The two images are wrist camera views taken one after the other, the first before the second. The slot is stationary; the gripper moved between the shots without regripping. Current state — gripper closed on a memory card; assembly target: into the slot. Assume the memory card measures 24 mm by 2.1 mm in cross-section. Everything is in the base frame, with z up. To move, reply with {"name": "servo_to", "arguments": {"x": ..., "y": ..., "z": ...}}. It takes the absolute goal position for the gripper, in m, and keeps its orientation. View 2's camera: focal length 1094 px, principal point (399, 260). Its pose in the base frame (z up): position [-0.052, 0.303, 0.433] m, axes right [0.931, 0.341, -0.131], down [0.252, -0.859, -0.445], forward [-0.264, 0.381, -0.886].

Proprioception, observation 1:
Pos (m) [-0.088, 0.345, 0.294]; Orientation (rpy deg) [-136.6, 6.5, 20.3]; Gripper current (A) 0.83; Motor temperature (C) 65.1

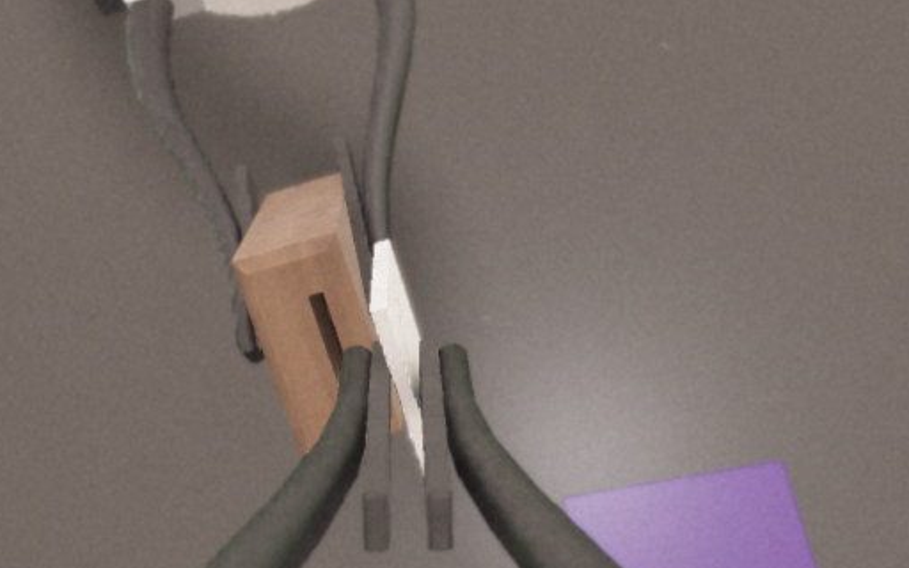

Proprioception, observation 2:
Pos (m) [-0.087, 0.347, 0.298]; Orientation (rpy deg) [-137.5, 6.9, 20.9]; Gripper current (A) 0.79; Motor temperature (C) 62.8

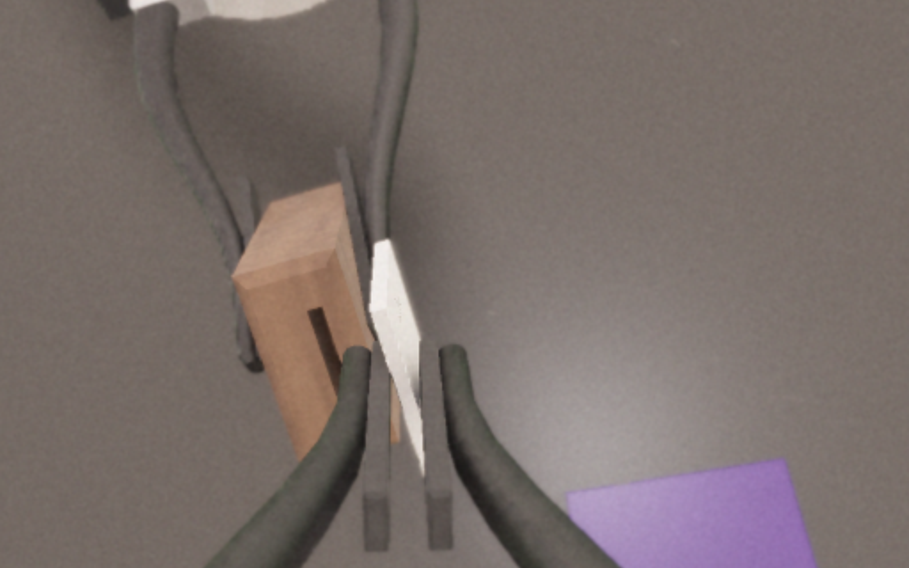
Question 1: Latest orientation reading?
[-137.5, 6.9, 20.9]
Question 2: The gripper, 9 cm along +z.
{"name": "servo_to", "arguments": {"x": -0.087, "y": 0.347, "z": 0.388}}
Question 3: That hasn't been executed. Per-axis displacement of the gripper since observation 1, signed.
[0.001, 0.002, 0.004]
